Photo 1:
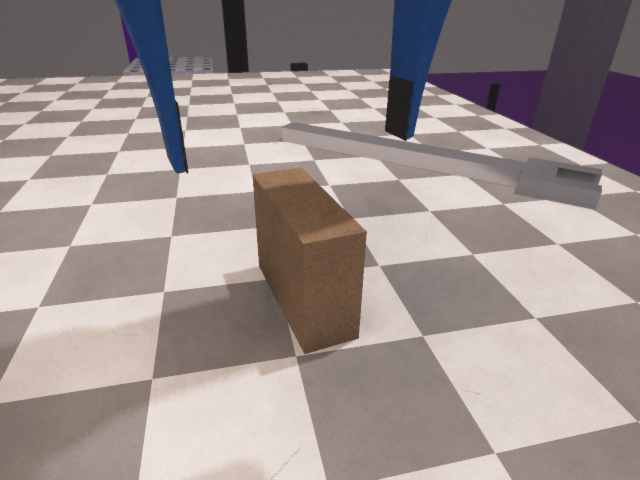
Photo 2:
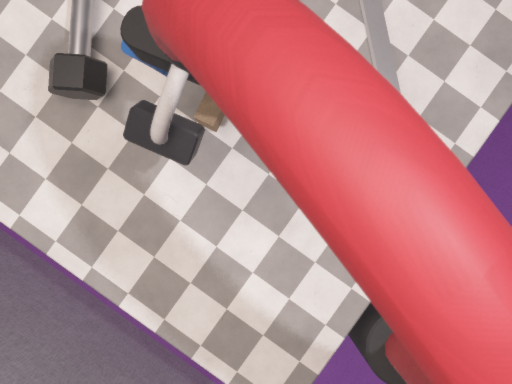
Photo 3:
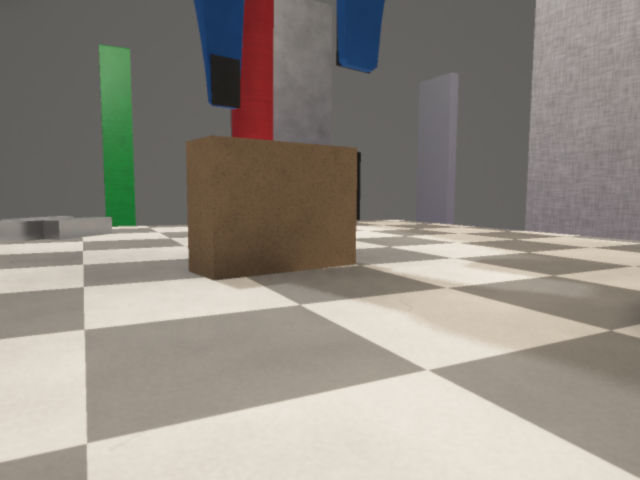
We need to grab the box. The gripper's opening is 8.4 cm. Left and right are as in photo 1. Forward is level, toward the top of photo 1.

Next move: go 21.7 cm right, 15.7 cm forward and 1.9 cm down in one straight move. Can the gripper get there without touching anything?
Yes.
